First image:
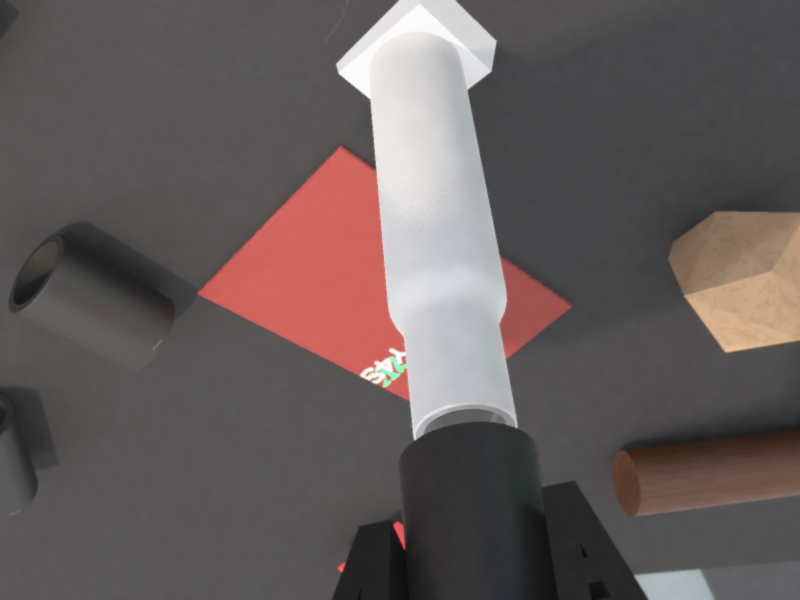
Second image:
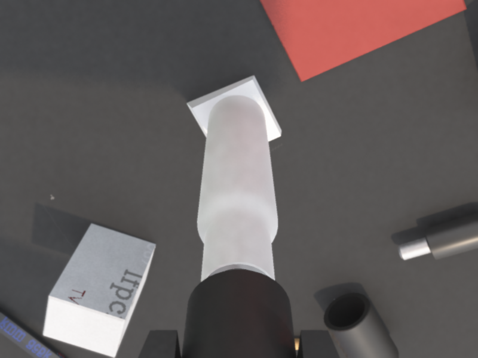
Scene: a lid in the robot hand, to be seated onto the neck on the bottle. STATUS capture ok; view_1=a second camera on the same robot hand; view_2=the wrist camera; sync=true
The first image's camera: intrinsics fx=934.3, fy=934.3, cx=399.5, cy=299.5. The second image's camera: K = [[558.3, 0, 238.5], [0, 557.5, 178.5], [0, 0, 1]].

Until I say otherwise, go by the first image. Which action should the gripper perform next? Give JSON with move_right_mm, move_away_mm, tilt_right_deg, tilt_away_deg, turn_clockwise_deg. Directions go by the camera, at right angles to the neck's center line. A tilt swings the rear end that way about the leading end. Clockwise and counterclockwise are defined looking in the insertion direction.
{"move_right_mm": 0.2, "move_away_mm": 0.2, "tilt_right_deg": 0, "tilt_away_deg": 0, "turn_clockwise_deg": 0}
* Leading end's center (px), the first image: (467, 459)
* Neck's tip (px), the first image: (465, 432)
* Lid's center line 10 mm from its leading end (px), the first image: (477, 526)
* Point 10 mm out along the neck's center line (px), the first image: (474, 497)
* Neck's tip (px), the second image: (238, 293)
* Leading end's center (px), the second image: (239, 309)
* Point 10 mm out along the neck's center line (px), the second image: (238, 330)
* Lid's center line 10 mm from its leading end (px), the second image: (239, 350)
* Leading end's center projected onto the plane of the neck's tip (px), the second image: (238, 293)
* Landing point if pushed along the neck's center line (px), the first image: (464, 432)
